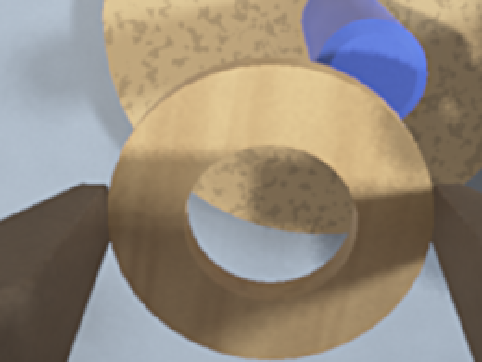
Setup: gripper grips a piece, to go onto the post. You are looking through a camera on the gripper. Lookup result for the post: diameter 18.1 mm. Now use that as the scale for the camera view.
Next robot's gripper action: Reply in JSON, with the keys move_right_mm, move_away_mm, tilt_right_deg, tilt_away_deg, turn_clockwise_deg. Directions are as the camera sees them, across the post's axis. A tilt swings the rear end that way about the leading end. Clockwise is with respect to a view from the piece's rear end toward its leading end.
{"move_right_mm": 17.6, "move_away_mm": -4.6, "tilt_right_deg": 0, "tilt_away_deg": 0, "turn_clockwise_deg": 0}
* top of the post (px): [373, 77]
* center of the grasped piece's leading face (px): [270, 210]
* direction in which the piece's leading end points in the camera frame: [0.00, -0.21, 0.98]
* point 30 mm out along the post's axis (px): [407, 139]
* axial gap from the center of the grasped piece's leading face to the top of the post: 30.3 mm
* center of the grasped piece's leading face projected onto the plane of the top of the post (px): [270, 131]
